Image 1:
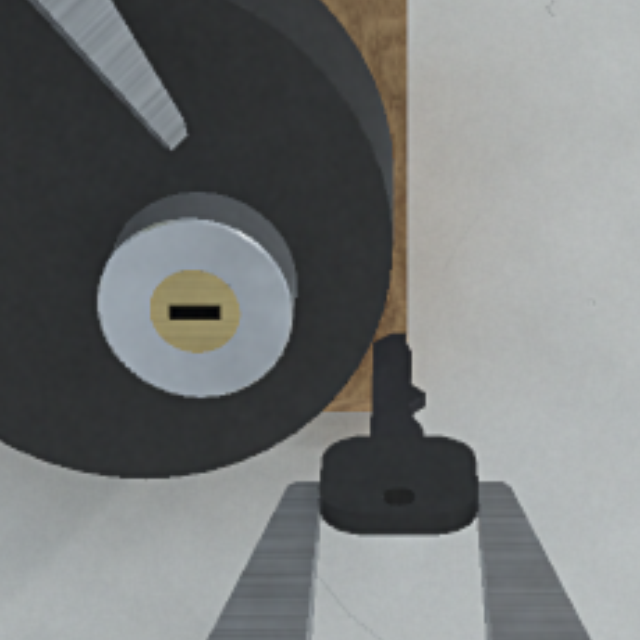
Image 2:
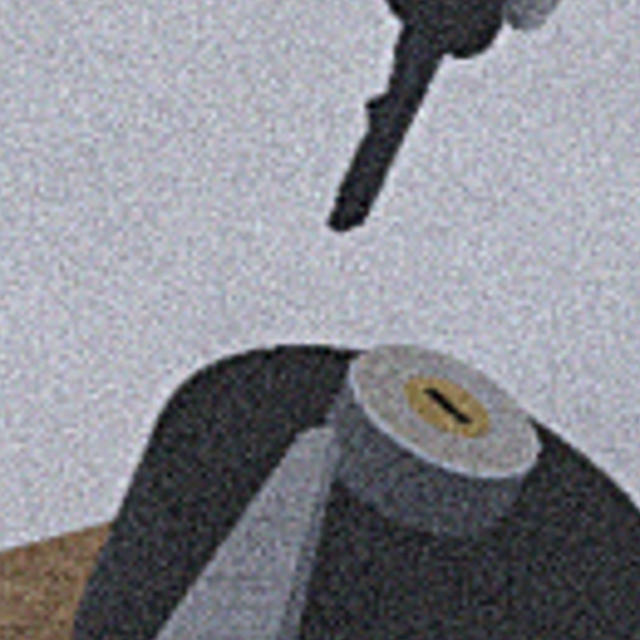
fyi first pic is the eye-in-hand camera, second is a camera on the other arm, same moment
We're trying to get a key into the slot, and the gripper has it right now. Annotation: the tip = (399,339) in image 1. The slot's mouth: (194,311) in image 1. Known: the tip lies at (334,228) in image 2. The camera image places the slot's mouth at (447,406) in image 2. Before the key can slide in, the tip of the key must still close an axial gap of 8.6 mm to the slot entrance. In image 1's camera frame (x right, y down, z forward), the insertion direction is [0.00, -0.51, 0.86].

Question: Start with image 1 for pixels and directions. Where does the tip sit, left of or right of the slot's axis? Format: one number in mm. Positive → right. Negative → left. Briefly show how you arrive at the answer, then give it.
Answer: Tip at (399,339), slot at (194,311)
Gap along the axis ≈ 8.6 mm
Pushed straight in, it lands at (399,313)
Its miss has a component of 202.4 px right
Scale that way ≈ 6.93 px/mm
Offset = 202.4 / 6.93 = 29.2 mm
So: 29.2
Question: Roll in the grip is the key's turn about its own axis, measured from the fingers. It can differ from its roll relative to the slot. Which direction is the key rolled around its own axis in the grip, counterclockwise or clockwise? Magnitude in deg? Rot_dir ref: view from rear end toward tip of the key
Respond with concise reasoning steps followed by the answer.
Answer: Across its tip, its midline runs from (391,339) to (406,339)
Square in the fingers, that would run from (391,339) to (406,339)
So it's rolled about 0°
So: 0°
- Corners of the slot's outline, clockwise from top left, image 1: (167,304), (220,304), (221,319), (169,319)
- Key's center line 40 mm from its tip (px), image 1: (399,483)
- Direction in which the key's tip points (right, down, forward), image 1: [0.00, -0.51, 0.86]
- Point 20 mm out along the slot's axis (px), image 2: (511,289)
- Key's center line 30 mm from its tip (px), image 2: (421,41)
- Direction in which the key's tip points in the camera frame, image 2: [-0.45, 0.75, 0.48]
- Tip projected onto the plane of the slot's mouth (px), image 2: (312,277)
